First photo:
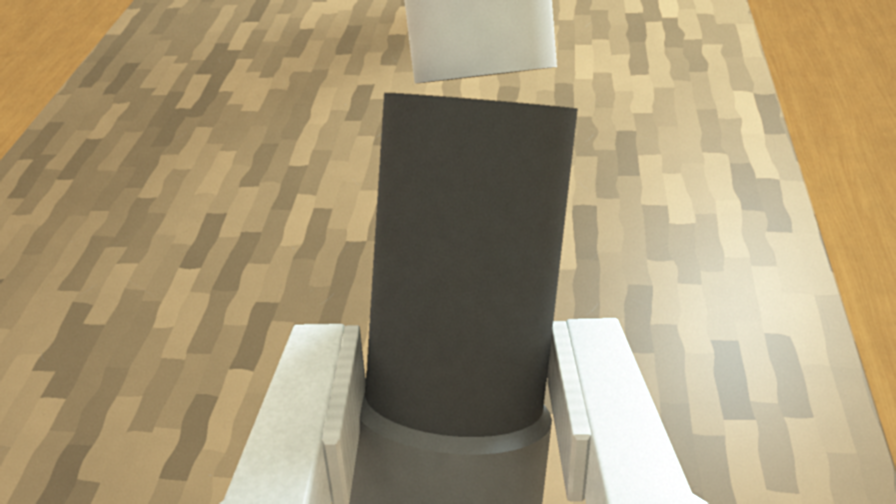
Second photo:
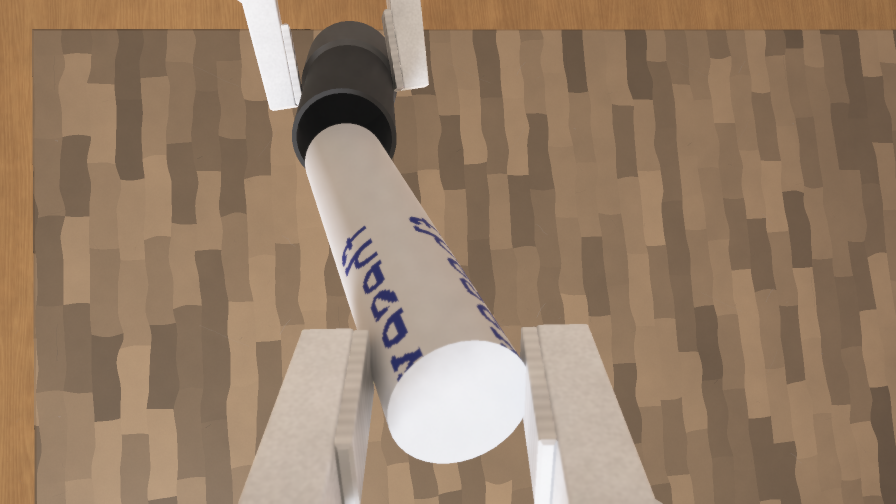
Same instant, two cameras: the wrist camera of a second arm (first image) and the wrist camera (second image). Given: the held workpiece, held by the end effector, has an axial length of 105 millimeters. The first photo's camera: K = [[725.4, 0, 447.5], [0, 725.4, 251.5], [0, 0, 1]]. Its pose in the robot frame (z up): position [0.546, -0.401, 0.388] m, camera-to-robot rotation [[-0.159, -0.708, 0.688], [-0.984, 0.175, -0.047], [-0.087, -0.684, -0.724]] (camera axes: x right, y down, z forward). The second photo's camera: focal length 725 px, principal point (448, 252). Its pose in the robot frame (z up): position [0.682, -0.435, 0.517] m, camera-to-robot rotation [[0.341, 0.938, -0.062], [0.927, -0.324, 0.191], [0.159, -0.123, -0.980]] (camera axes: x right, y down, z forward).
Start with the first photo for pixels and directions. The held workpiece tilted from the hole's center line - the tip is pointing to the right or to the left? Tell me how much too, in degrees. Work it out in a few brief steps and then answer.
Tip at (485, 75)
10 mm back along its center line: (478, 5)
If it were straight, that would be at (491, 5)
The difference has a component of 13.1 px to the left
At about 6.82 px/mm, that's 13.1 / 6.82 = 1.9 mm
Its back end leans asin(1.9 / 10) = 11° that way, so its tip points to the right
Final answer: 11° right
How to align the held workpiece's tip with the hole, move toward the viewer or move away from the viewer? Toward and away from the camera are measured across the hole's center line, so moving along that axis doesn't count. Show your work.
The first photo: tip at (485, 75), hole at (480, 100)
The second photo: tip at (345, 162), hole at (344, 139)
Let g be the gap along the axis, d the offset away from the first photo's camera, and s the offset to the right in the first photo
s ≈ 0.3 mm
In the first photo it looks 3.7 mm out along the axis: 1.0 g - 0.01 d = 3.7
In the second photo it looks 6.0 mm out along the axis: 0.36 g + 0.91 d + 0.21 s = 6.0
Solving: g = 3.8 mm, d = 5.0 mm
Final answer: Toward
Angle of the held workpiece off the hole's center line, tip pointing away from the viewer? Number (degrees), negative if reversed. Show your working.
Tip at (485, 75)
10 mm back along its center line: (478, 5)
If it were straight, that would be at (491, 5)
The difference has a component of 0.4 px toward the viewer
At about 0.98 px/mm, that's 0.4 / 0.98 = 0.4 mm
Its back end leans asin(0.4 / 10) = 2° that way, so its tip points away from the viewer
Final answer: 2
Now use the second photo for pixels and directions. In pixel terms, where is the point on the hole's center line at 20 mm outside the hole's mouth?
(341, 168)
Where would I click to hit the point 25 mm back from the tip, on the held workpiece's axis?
(361, 196)
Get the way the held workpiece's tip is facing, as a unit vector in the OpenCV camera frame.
[-0.28, -0.43, 0.86]
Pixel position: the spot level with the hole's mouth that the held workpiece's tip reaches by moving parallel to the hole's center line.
(345, 156)
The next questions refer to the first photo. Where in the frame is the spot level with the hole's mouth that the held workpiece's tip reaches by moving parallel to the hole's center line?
(482, 101)
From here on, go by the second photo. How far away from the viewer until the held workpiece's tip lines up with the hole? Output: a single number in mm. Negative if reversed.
-5.0
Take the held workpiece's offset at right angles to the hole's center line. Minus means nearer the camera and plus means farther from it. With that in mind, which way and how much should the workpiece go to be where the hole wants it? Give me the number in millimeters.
-5.0 mm
